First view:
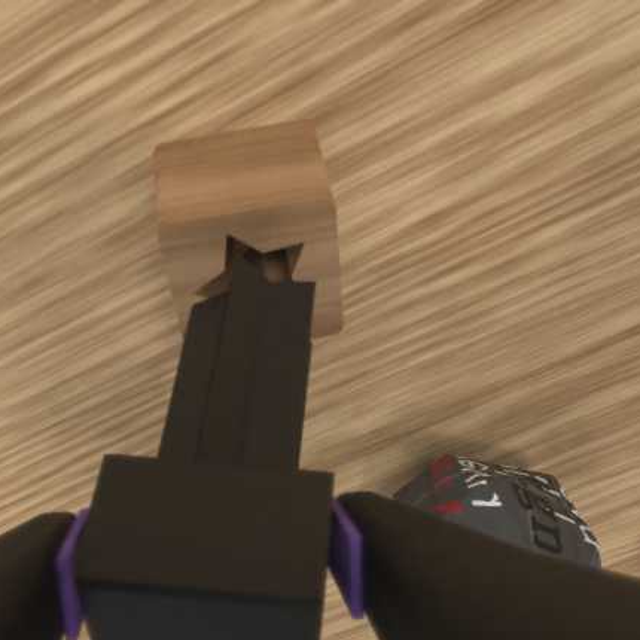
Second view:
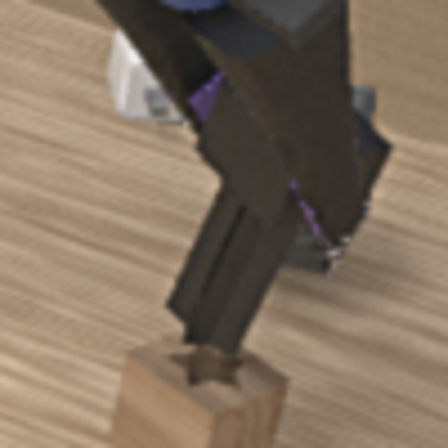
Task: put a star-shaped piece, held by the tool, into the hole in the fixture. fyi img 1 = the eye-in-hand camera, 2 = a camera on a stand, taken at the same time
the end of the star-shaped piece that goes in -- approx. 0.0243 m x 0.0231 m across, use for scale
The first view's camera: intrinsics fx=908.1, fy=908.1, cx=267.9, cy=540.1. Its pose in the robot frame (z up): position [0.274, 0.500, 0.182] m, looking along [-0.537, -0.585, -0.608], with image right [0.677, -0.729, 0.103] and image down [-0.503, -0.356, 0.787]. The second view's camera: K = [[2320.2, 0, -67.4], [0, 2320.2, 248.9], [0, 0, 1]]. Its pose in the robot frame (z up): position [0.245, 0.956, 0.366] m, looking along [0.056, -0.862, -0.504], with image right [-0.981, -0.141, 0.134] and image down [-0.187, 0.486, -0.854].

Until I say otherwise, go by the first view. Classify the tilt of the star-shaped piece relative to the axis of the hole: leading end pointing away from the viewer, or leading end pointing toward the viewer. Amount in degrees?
0°

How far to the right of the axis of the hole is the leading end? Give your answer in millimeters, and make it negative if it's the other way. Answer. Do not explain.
-0.1

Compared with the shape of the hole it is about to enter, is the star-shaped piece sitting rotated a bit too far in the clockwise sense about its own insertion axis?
Yes

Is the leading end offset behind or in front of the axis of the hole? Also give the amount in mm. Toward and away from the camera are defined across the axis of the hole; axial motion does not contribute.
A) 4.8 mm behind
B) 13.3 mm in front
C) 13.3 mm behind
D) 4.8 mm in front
D

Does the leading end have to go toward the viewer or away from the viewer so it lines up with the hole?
away

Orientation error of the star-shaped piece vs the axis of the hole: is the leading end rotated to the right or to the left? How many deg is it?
right, 12°

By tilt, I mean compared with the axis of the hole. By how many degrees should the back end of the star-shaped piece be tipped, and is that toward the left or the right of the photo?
12°, toward the right.

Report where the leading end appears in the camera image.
(259, 309)

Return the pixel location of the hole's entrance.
(256, 283)

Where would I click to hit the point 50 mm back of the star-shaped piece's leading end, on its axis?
(224, 520)

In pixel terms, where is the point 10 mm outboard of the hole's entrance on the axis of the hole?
(260, 315)

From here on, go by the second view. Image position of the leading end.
(206, 327)

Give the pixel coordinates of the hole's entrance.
(208, 366)

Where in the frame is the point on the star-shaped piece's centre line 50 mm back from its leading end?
(274, 186)

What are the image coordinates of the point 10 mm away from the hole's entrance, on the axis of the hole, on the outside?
(215, 336)

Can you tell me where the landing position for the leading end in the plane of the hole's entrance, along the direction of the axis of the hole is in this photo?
(196, 371)

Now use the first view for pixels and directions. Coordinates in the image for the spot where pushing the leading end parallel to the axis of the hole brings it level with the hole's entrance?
(252, 263)

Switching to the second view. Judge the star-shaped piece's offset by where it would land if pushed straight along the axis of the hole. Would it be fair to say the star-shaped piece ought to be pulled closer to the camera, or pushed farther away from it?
pushed
